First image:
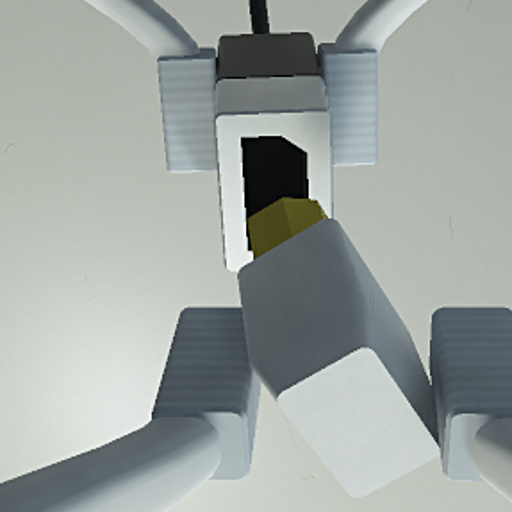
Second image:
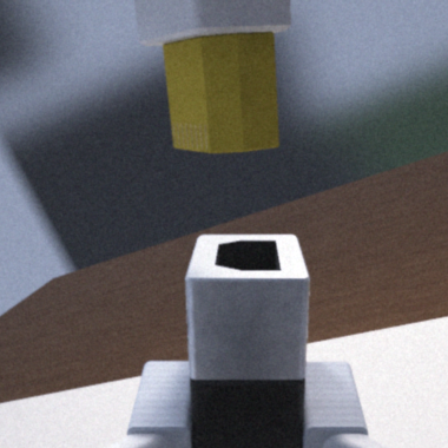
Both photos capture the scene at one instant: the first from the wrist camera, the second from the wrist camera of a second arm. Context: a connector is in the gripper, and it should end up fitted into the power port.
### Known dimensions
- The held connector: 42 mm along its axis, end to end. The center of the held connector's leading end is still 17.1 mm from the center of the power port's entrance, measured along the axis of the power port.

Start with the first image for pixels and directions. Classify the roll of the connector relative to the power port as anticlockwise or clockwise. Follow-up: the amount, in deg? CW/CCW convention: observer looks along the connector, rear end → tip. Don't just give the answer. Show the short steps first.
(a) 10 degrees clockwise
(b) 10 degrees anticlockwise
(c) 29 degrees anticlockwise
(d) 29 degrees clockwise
Across its tip, its midline runs from (281, 268) to (339, 234)
Matched to the power port, that would run from (277, 254) to (343, 248)
So it's rolled about 29° anticlockwise
Answer: c
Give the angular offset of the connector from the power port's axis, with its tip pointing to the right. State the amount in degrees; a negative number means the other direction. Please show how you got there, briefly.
Tip at (310, 251)
30 mm back along its center line: (343, 365)
If it were straight, that would be at (327, 368)
The difference has a component of 16.6 px to the right
At about 8.17 px/mm, that's 16.6 / 8.17 = 2.0 mm
Its rear end leans asin(2.0 / 30) = 4° that way, so its tip points to the left
Answer: -4
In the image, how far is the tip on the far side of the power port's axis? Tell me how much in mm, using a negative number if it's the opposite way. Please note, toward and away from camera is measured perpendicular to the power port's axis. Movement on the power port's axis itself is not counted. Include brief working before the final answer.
The first image: tip at (310, 251), power port at (276, 194)
The second image: tip at (219, 147), power port at (247, 253)
Let g be the gap along the axis, d the offset away from the first image's camera, and s the offset to the right in the first image
s ≈ 4.3 mm
In the first image it looks 8.8 mm out along the axis: 0.42 g + 0.91 d - 0.03 s = 8.8
In the second image it looks 16.9 mm out along the axis: 0.97 g + 0.25 d - 0.02 s = 16.9
Solving: g = 17.0 mm, d = 2.0 mm
Answer: 2.0
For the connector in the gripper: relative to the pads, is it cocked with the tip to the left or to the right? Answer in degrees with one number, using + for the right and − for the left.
-10
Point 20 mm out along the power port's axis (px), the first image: (281, 253)
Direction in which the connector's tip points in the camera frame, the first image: [-0.14, -0.50, 0.86]
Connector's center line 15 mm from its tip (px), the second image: (211, 43)
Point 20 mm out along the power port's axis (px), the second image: (247, 128)
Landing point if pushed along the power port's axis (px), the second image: (221, 251)
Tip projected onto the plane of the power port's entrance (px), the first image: (303, 202)
